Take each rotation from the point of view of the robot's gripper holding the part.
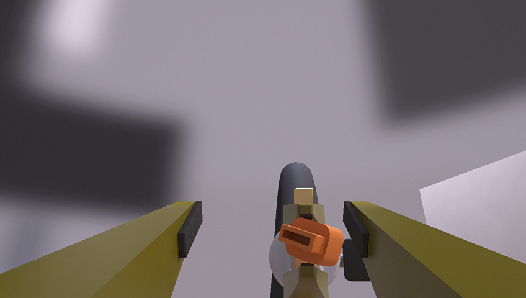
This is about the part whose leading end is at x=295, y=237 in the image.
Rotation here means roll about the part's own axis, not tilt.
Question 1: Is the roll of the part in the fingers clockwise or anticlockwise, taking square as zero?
anticlockwise

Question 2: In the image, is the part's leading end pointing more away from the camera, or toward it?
toward
